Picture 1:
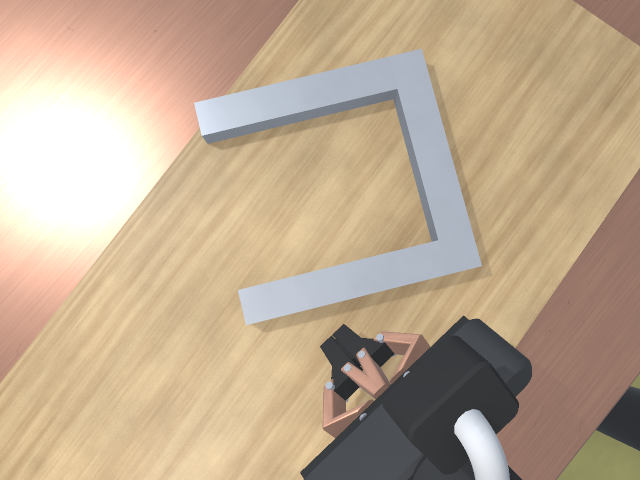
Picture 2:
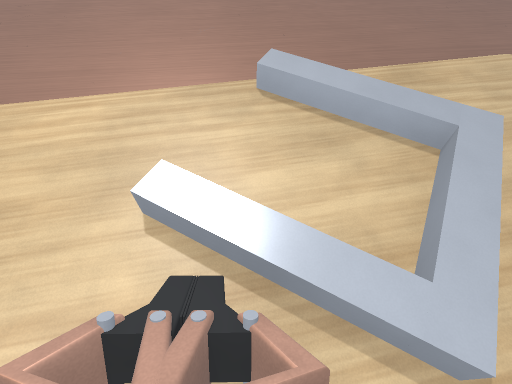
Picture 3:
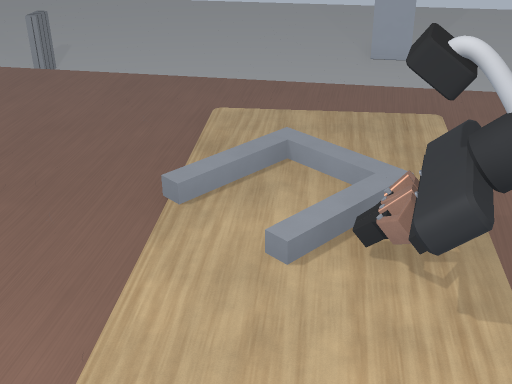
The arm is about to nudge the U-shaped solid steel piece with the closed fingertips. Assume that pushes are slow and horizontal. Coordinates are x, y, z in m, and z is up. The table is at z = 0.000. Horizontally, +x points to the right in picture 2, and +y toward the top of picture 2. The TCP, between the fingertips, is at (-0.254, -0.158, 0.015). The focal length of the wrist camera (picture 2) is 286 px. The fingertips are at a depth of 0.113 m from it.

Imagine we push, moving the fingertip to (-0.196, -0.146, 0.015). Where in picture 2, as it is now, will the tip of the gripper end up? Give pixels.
(338, 265)

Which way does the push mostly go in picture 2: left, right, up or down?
right

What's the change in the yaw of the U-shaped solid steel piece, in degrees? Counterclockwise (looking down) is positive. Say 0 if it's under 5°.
11
